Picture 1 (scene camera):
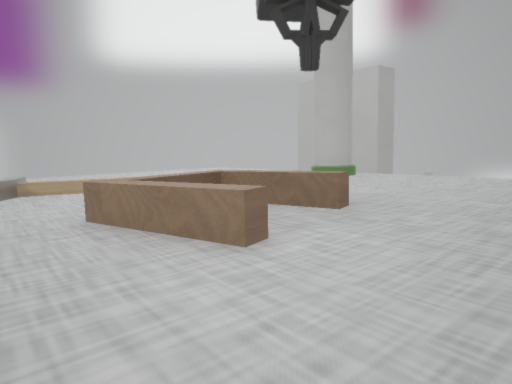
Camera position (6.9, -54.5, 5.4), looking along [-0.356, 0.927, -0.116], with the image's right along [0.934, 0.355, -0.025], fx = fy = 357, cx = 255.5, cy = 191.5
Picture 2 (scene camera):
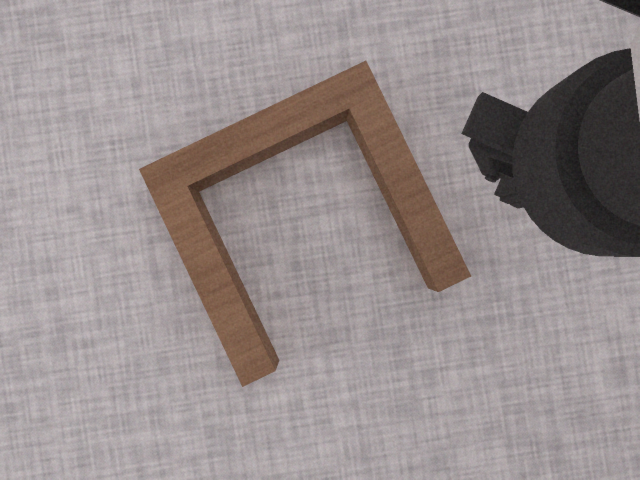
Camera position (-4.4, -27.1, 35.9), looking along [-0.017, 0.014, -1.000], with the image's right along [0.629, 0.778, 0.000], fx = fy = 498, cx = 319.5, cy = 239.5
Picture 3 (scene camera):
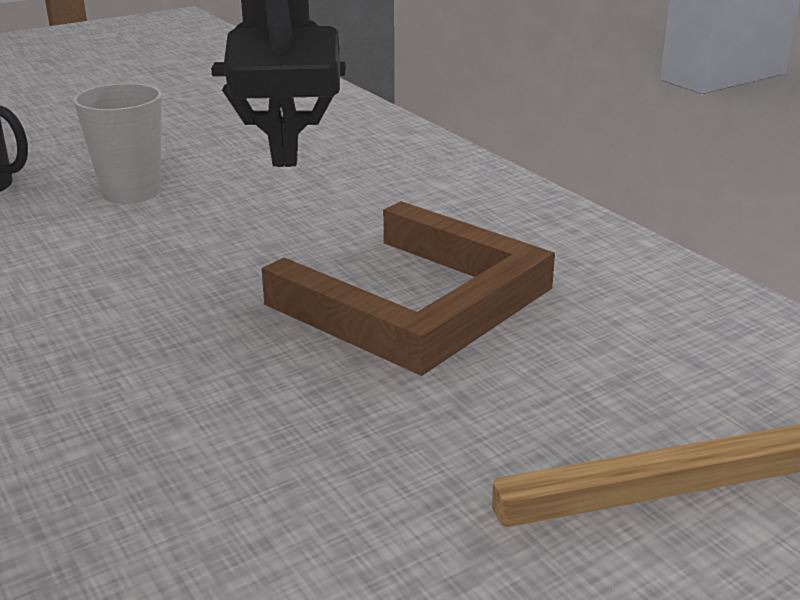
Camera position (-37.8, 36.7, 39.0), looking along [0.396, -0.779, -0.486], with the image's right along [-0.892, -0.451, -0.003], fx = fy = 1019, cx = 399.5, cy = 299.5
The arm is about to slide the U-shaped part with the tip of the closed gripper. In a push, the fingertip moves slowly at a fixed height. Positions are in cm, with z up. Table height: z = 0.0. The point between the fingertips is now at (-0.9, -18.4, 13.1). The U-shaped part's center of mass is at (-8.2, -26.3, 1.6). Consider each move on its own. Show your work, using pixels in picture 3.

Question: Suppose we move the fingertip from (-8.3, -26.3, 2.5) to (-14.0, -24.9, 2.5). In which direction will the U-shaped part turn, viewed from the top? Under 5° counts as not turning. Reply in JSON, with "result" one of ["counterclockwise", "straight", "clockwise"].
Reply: Center of mass: (428, 285)
Path: (429, 275) to (491, 299)
The line of the push goes through the center of mass.
That leaves almost no lever to turn it.
Answer: {"result": "straight"}

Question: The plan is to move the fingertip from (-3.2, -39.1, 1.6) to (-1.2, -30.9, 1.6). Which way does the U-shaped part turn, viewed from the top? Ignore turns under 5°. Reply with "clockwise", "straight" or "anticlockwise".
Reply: Center of mass: (428, 285)
Path: (439, 212) to (376, 244)
Looking along the push, its line passes 7.9 cm right of the center of mass.
Pushing on the right turns it counterclockwise.
Answer: anticlockwise

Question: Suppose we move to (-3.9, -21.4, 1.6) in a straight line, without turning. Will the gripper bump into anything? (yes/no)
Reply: Path of the gripper's tip: (285, 163) to (348, 300)
Height above the table: 13.1 cm to 1.6 cm
After 10.6 cm, a finger hits the U-shaped part at (334, 279).
Answer: yes
